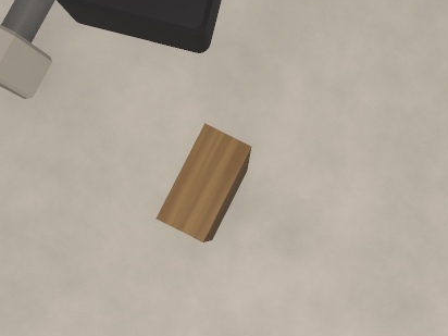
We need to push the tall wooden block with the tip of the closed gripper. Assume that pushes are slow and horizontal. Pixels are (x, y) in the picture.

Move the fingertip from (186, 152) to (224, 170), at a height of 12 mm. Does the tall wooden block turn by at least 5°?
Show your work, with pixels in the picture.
In the picture, it goes mostly right.
The center of mass is at (209, 190). Projected to the push's height, it's at (212, 195).
The push's line passes above the center of mass.
Pushing right, above the center of mass, turns it clockwise.
Answer: Yes
